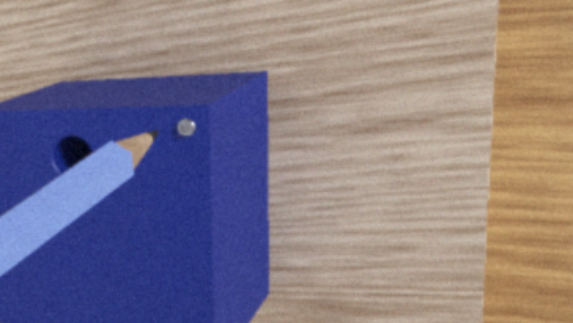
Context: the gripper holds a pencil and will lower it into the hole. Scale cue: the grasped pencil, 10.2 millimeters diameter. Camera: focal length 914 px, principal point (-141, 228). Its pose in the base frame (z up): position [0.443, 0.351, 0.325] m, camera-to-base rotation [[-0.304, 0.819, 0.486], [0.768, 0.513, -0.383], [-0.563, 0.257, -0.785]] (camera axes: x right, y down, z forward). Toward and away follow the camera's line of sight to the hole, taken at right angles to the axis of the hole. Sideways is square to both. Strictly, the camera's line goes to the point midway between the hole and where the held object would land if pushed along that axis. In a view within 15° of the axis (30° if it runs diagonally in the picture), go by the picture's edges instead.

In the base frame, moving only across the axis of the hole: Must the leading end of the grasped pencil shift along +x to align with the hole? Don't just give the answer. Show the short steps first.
Move toward the bottom of the picture ≈ -4.5 mm, along [0.55, 0.83, 0.00]
Move to the far side ≈ 31.1 mm, along [0.83, -0.55, 0.00]
x: -4.5 × 0.55 + 31.1 × 0.83 = 23.3 mm
Final answer: Yes
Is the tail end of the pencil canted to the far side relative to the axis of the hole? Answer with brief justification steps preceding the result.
If it were straight, the pencil would be seen about 20° from end-on
It's seen about 33° from end-on
Its tail end leans 33 - 20 = 13° to the far side, so its leading end points to the near side
Final answer: Yes
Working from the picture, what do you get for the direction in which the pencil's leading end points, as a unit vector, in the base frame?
[-0.23, 0.07, -0.97]
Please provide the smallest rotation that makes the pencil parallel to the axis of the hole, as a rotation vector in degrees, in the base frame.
[-4, -13, 0]
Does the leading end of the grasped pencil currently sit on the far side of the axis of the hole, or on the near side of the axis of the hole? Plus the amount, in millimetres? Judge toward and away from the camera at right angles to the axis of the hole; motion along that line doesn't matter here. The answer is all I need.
Near side, 31.1 mm
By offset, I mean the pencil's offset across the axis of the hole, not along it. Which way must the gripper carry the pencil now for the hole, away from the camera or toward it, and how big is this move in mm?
Away from the camera, 31.1 mm.
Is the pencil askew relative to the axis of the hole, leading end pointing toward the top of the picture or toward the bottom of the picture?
Up
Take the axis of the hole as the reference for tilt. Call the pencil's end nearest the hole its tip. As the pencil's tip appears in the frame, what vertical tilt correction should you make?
Tip tilted down
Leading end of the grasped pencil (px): (156, 132)
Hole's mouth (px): (72, 157)
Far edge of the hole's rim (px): (55, 166)
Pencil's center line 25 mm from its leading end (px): (103, 170)
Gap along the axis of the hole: 20.8 mm
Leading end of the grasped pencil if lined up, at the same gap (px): (41, 173)
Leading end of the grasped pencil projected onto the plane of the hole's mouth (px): (182, 117)
